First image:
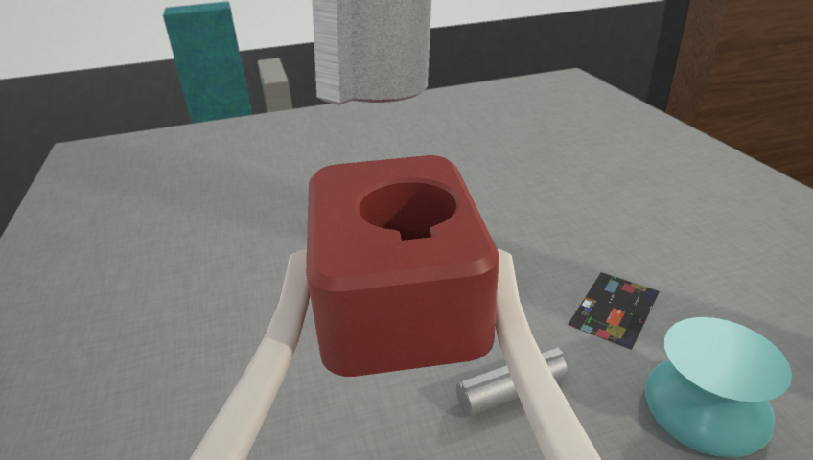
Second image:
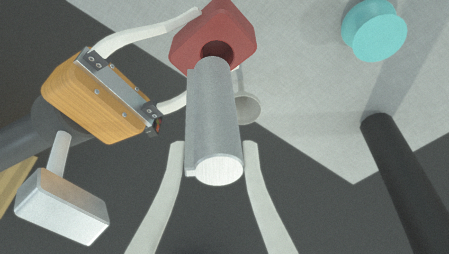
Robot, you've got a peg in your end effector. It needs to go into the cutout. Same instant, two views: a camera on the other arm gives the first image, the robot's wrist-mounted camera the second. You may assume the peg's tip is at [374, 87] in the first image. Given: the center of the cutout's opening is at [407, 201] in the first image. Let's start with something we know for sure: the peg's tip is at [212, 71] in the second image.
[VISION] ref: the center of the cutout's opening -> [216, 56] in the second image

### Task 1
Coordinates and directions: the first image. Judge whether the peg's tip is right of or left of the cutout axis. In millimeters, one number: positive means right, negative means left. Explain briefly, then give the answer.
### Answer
Tip at [374, 87], cutout at [407, 201]
Gap along the axis ≈ 30.0 mm
Pushed straight in, it lands at [382, 200]
Its miss has a component of 24.3 px left
Scale that way ≈ 3.87 px/mm
Offset = 24.3 / 3.87 = 6.3 mm
Answer: -6.3
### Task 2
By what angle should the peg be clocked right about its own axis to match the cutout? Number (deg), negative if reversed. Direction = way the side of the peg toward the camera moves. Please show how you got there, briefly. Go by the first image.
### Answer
Across its tip, its midline runs from [337, 78] to [414, 96]
Matched to the cutout, that would run from [326, 87] to [422, 86]
So it's rolled about 42° left
Answer: +42
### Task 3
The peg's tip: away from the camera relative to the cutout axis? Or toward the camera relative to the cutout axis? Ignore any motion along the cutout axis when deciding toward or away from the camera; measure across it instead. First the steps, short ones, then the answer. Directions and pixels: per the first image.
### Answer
The first image: tip at [374, 87], cutout at [407, 201]
The second image: tip at [212, 71], cutout at [216, 56]
Let g be the gap along the axis, d the offset away from the first image's camera, and s the offset to the right in the first image
s ≈ -6.3 mm
In the first image it looks 26.7 mm out along the axis: 0.87 g + 0.5 d + 0.01 s = 26.7
In the second image it looks 9.7 mm out along the axis: 0.49 g - 0.56 d + 0.67 s = 9.7
Solving: g = 30.0 mm, d = 1.4 mm
Answer: Away
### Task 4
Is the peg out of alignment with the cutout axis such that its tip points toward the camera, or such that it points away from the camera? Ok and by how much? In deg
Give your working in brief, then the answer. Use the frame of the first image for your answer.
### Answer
Tip at [374, 87]
10 mm back along its center line: [374, 42]
If it were straight, that would be at [371, 42]
The difference has a component of 0.3 px away from the camera
At about 1.14 px/mm, that's 0.3 / 1.14 = 0.3 mm
Its rear end leans asin(0.3 / 10) = 2° that way, so its tip points toward the camera
Answer: Toward, 2°
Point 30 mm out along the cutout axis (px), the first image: [402, 87]
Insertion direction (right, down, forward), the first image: [0.04, 0.85, 0.53]
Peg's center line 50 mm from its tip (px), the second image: [215, 124]
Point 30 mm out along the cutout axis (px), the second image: [216, 78]
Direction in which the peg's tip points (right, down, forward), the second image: [-0.07, -0.70, 0.71]
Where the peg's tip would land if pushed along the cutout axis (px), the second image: [213, 49]
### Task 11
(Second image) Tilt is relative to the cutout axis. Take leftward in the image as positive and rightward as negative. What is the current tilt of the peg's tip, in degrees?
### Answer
4°
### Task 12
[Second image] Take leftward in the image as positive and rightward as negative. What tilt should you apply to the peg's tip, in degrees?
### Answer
-4°
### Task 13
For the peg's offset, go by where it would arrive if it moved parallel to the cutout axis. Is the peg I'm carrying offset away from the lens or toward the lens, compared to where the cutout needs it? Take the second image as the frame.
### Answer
It's offset toward the lens.
